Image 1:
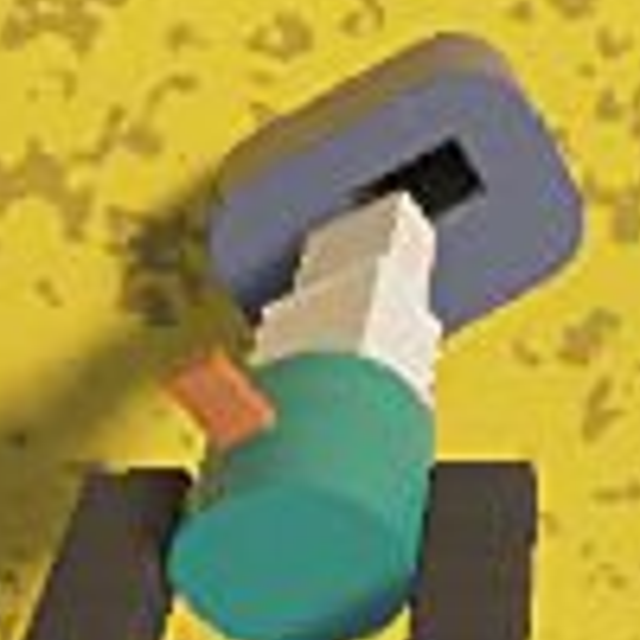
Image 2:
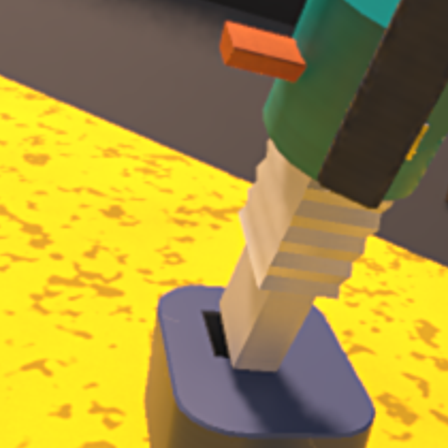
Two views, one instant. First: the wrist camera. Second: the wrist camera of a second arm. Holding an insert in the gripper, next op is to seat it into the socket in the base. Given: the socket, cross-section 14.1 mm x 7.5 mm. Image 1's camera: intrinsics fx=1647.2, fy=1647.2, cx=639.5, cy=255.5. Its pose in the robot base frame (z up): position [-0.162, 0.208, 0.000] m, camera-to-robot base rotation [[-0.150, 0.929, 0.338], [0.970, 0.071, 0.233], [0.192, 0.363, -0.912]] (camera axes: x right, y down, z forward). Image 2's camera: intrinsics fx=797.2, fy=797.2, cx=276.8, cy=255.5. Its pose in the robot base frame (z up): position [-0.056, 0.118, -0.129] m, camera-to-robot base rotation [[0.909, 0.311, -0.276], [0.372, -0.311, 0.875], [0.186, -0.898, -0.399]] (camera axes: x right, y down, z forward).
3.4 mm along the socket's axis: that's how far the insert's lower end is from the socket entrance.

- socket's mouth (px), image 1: (418, 192)
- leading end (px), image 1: (373, 231)
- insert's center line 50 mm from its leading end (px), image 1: (307, 515)
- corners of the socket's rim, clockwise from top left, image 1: (353, 195), (453, 140), (482, 189), (384, 243)
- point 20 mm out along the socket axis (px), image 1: (431, 249)
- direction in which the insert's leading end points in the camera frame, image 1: [0.00, -0.57, 0.82]
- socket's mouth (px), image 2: (232, 333)
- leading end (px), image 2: (246, 338)
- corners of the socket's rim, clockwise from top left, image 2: (204, 311), (245, 314), (262, 357), (217, 355)
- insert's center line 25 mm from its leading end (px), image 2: (304, 218)
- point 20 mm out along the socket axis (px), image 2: (252, 225)
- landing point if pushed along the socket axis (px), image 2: (242, 356)
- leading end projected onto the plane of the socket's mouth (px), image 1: (371, 222)

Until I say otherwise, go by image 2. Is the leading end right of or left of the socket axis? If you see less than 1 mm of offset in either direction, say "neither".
right

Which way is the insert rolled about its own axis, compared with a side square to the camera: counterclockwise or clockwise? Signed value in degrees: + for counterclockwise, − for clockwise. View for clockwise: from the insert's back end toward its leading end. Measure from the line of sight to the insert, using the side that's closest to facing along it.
29

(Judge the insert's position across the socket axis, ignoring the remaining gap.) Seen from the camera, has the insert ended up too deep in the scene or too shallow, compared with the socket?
Too shallow

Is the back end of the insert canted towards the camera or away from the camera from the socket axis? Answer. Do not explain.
towards

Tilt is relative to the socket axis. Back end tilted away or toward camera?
toward

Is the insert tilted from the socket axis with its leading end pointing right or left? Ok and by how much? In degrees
left, 11°

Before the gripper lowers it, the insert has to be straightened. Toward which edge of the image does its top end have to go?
Left

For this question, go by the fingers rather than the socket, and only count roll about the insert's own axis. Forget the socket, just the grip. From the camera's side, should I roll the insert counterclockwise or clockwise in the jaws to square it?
clockwise

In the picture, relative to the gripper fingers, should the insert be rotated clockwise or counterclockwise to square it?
It should be rotated clockwise.

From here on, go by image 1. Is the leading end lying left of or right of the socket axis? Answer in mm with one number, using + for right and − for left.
-6.3

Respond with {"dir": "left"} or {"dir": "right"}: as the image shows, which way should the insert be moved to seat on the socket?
{"dir": "right"}
